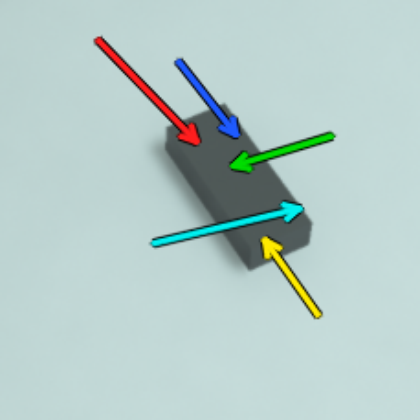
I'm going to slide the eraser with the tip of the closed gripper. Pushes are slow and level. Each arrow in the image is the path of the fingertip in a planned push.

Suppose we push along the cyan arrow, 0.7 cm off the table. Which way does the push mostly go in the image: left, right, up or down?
right

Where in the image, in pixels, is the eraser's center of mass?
(236, 185)

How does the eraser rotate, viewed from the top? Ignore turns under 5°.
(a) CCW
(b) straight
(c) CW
a
